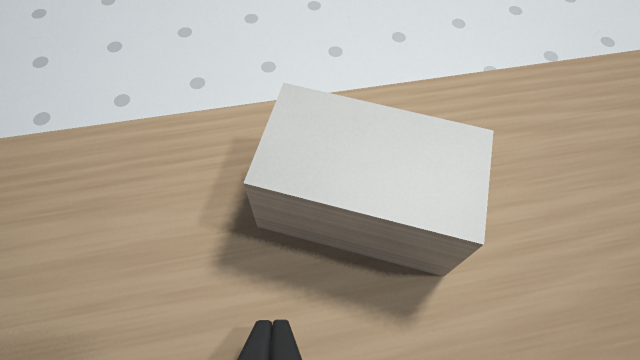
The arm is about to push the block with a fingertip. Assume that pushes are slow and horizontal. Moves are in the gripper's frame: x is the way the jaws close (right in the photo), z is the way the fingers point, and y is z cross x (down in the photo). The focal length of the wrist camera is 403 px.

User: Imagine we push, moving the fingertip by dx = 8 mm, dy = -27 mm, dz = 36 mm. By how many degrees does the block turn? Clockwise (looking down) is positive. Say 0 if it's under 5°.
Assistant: 20

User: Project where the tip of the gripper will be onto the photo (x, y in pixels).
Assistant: (297, 190)

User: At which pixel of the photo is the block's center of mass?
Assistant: (366, 182)
